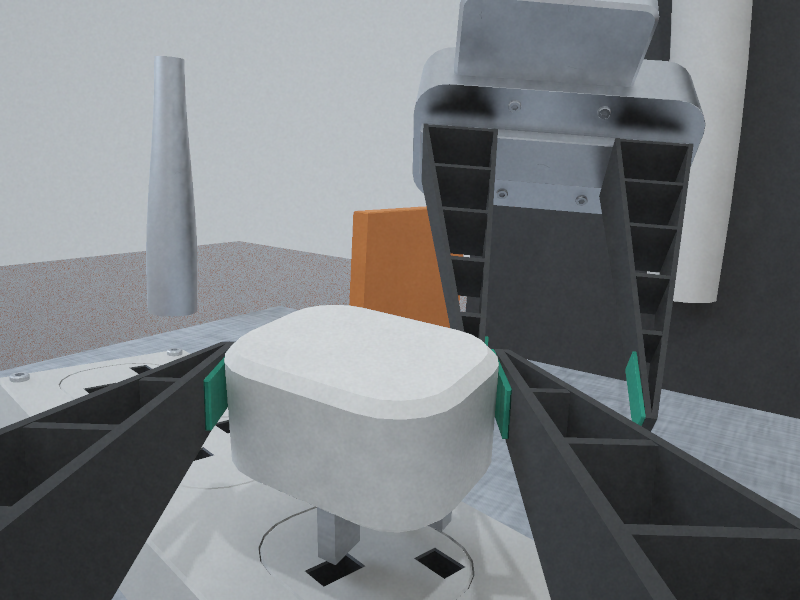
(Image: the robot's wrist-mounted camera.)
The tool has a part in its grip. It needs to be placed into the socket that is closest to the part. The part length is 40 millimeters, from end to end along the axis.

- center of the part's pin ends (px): (361, 529)
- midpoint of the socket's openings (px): (365, 554)
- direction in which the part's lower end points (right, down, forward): [-0.02, 0.94, 0.34]
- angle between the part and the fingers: 83°
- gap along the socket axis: 3.5 mm
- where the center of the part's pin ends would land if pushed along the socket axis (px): (360, 544)
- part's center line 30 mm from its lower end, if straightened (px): (369, 386)

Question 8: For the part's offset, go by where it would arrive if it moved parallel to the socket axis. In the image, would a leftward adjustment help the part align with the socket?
No

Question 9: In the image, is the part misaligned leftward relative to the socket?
Yes

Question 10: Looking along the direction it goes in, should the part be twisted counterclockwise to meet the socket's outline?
No.

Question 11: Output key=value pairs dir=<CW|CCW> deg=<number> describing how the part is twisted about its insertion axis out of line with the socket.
dir=CCW deg=16

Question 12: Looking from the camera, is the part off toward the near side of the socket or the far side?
Far side

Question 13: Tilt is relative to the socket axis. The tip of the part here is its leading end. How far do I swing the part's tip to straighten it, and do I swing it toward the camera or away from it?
7°, toward the camera
